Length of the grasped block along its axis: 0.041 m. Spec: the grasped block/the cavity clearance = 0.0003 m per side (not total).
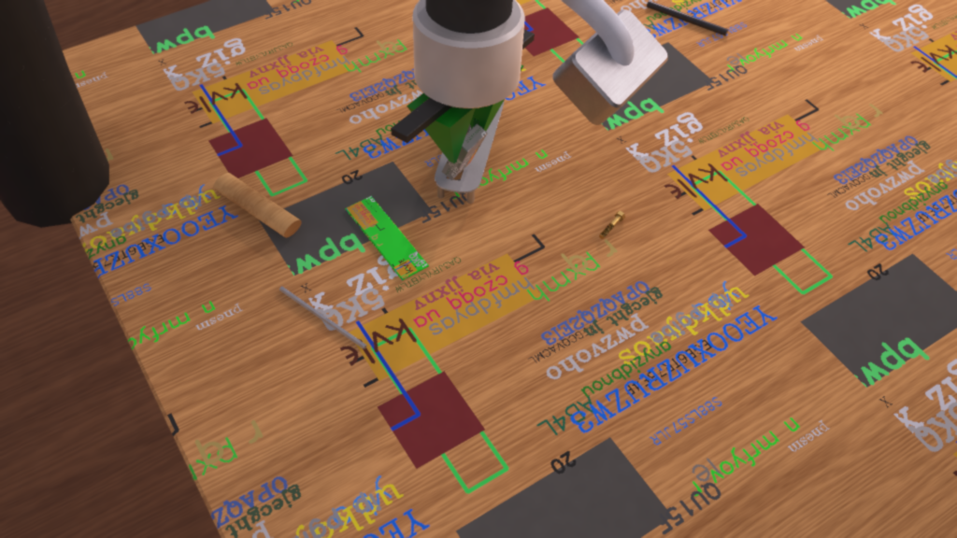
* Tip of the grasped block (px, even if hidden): (456, 167)
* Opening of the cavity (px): (456, 168)
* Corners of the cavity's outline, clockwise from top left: (453, 155), (467, 157), (460, 180), (446, 178)
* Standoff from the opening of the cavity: 3.6 mm
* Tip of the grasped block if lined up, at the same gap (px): (456, 164)
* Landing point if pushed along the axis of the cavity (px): (456, 170)

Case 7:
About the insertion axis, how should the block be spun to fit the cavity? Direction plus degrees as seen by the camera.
CCW 23.9°

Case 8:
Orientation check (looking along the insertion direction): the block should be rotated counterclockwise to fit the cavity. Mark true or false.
True

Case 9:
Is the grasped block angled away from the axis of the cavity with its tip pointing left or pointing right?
Left

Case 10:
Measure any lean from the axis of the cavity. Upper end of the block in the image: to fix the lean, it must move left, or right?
left

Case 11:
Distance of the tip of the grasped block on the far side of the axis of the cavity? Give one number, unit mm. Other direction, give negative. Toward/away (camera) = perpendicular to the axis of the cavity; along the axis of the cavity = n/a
-2.4

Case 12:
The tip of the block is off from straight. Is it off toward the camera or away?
away

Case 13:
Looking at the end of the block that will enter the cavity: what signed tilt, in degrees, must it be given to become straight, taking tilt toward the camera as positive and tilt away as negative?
14.4°
